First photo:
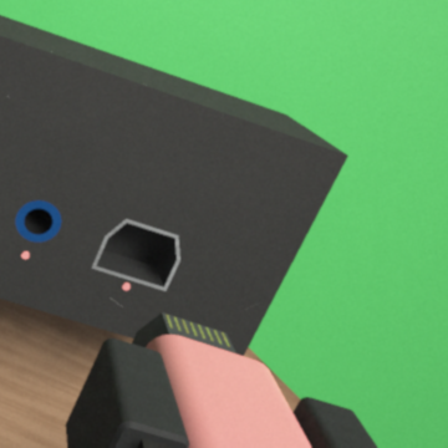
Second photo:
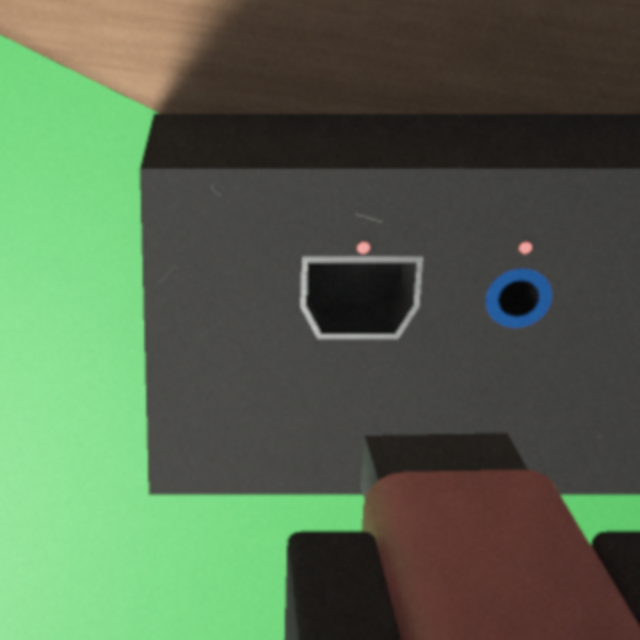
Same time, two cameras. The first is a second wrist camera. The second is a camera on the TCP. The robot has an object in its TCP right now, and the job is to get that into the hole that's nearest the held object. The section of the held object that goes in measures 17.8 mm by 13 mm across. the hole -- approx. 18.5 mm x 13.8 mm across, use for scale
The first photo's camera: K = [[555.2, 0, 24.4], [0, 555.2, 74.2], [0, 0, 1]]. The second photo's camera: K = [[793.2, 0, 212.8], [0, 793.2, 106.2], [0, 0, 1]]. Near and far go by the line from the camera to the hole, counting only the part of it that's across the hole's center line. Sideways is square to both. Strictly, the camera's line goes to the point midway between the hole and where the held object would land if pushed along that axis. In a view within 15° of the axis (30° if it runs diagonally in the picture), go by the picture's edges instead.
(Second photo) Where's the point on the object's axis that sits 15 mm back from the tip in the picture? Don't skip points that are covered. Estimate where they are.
[471, 577]

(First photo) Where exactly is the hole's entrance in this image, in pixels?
[140, 253]

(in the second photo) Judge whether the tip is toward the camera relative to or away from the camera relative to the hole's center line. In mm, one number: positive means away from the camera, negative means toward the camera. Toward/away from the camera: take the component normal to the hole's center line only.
3.9

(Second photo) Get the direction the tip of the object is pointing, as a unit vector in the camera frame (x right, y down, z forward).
[-0.03, -0.28, 0.96]

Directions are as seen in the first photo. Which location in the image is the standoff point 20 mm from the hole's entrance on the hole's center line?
[159, 305]

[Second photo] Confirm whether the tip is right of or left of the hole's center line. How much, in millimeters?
Right, 1.0 mm

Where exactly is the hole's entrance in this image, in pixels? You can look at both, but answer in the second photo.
[360, 298]

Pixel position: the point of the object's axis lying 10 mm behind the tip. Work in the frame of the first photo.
[194, 394]

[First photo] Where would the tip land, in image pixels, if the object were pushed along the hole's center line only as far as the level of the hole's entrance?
[136, 239]

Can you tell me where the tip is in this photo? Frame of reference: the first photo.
[179, 351]

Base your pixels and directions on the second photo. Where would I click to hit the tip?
[431, 476]

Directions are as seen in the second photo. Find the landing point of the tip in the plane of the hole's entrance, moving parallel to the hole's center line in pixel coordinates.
[372, 315]

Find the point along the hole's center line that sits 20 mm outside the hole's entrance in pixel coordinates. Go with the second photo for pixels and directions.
[384, 367]

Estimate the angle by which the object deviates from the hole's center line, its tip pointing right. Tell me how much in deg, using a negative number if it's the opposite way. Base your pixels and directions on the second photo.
-1

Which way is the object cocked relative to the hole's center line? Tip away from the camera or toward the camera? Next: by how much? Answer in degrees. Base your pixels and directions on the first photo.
Away, 1°

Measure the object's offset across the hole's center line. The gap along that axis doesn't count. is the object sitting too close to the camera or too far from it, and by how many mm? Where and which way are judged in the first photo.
too close to the camera, 4.0 mm

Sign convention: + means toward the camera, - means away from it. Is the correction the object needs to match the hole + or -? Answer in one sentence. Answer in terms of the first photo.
The correction is -.
